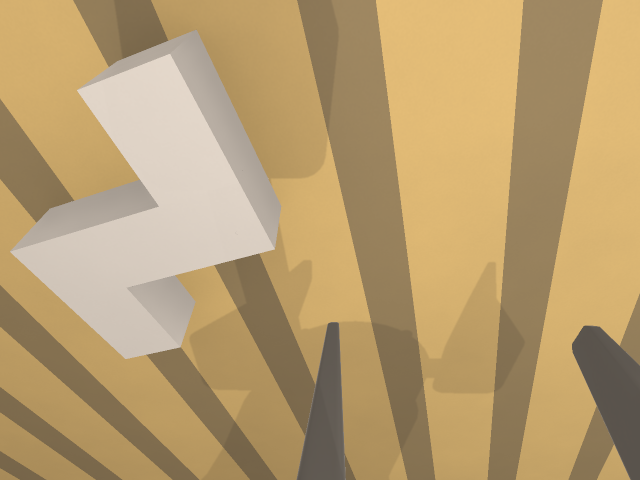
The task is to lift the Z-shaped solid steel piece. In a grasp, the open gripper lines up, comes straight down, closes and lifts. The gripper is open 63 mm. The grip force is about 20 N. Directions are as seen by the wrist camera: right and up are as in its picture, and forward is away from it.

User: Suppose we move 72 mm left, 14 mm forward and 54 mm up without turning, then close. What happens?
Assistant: It swings in the fingers, since they grip too far from its center of mass.

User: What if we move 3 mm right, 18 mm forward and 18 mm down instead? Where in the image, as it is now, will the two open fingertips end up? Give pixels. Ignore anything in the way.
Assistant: (346, 377) and (550, 379)
